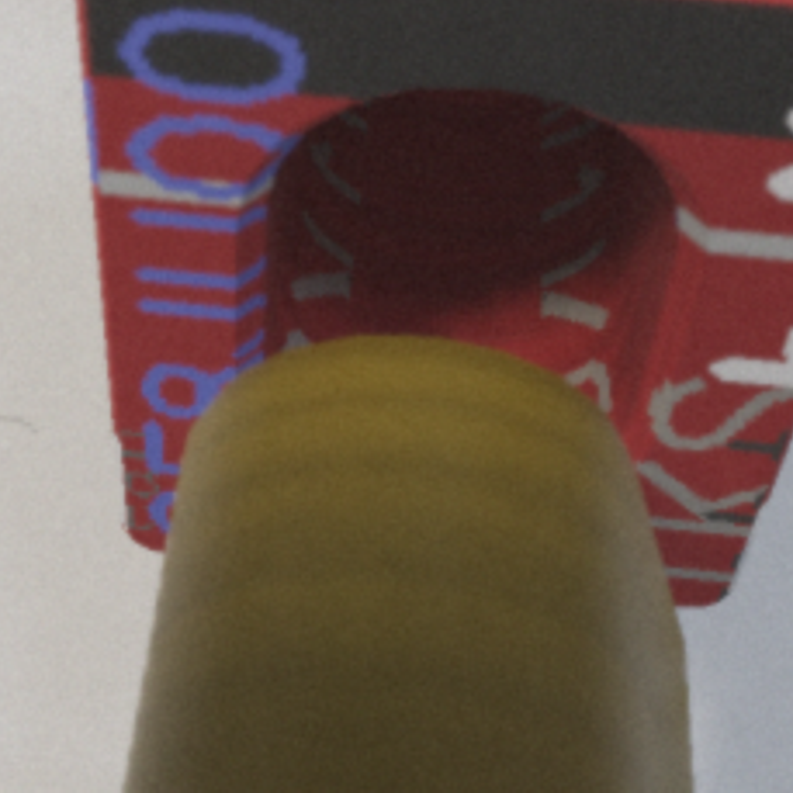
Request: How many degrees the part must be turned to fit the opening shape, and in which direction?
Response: 17.5° clockwise
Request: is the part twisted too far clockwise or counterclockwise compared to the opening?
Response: counterclockwise
